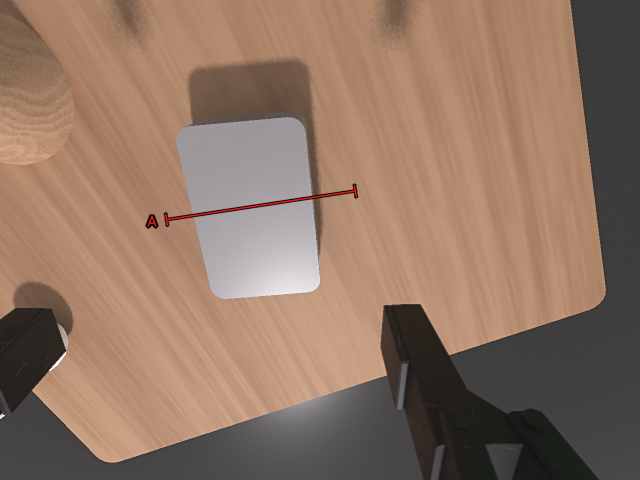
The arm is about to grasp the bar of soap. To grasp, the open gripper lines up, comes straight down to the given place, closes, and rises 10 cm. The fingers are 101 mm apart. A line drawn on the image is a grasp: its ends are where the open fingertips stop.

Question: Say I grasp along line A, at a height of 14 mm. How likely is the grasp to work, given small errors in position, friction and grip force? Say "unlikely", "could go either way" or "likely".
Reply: likely
